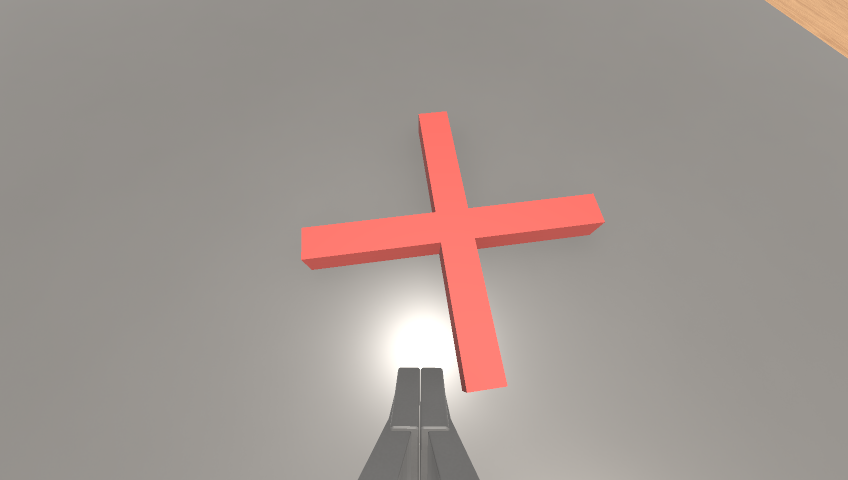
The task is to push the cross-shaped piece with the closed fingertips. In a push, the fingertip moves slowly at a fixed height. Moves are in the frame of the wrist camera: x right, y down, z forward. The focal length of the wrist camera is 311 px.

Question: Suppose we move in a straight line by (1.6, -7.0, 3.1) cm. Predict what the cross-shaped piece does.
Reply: It slides along with almost no turn.
